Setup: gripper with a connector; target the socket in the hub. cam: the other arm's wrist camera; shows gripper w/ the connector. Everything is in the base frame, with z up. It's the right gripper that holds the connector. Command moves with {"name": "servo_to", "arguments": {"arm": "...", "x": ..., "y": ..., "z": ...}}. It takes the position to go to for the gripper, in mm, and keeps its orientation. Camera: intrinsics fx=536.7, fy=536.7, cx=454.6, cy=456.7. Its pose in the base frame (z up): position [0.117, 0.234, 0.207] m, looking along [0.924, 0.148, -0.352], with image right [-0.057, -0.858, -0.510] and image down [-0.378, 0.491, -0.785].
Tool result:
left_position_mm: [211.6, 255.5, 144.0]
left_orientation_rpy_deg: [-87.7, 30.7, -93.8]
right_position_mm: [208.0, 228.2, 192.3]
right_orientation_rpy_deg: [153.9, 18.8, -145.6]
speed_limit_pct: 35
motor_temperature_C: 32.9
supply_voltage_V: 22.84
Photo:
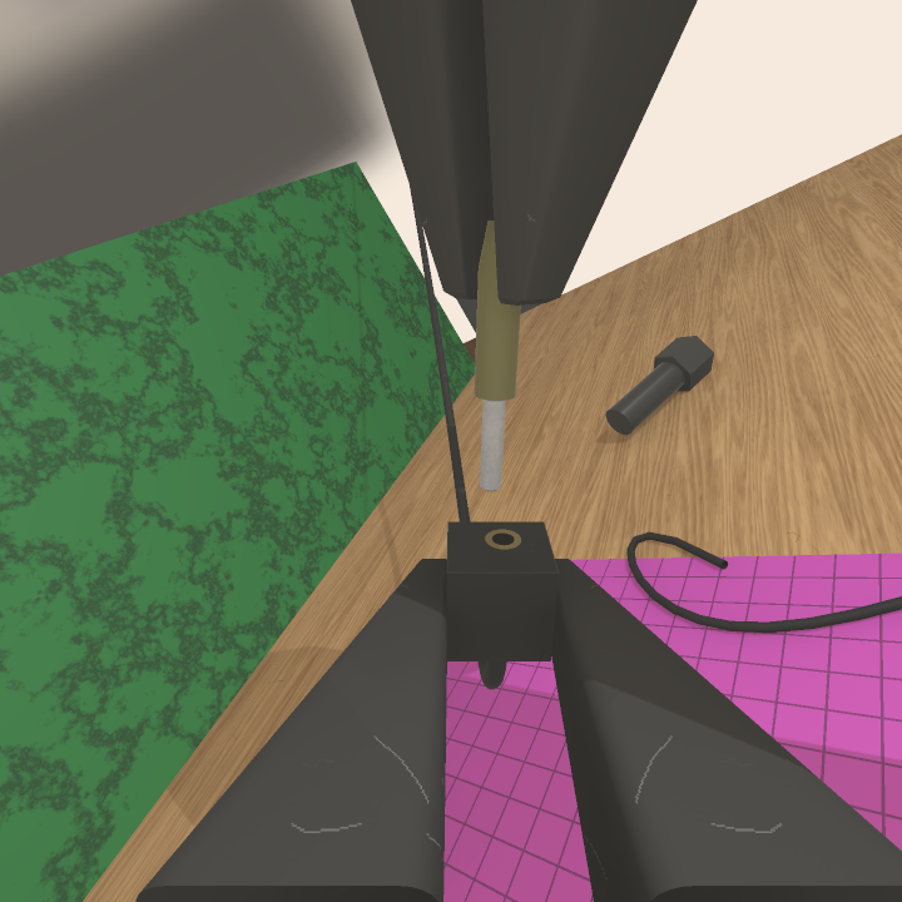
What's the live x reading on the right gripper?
208.0
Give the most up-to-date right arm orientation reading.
[153.9, 18.8, -145.6]
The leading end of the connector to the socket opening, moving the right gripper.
{"name": "servo_to", "arguments": {"arm": "right", "x": 205.6, "y": 231.0, "z": 182.9}}
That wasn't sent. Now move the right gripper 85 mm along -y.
{"name": "servo_to", "arguments": {"arm": "right", "x": 208.0, "y": 143.2, "z": 192.3}}
